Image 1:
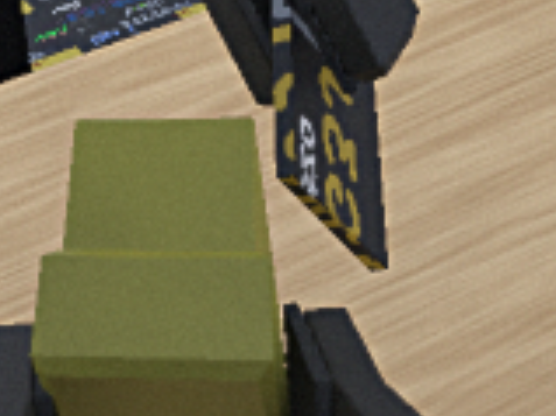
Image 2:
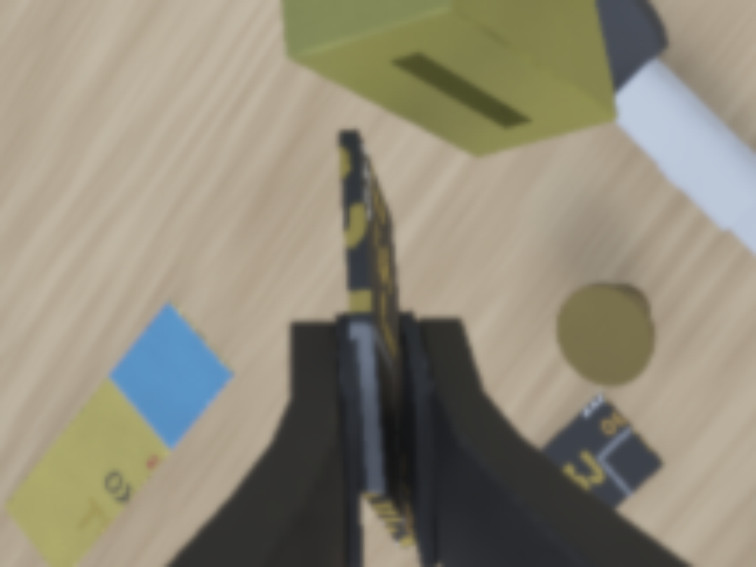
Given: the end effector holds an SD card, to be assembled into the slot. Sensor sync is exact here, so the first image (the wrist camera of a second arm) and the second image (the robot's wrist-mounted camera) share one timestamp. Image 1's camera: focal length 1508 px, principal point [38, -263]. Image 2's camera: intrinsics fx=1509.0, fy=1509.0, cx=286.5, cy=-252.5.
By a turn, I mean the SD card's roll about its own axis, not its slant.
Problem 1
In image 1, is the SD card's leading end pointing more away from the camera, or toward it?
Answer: Toward

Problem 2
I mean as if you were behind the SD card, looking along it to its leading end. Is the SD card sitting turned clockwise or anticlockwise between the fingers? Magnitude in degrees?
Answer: 10° anticlockwise

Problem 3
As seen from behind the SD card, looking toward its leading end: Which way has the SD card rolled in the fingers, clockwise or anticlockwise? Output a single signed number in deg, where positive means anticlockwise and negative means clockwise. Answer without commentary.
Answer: 10

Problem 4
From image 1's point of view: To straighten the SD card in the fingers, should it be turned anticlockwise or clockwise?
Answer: Anticlockwise
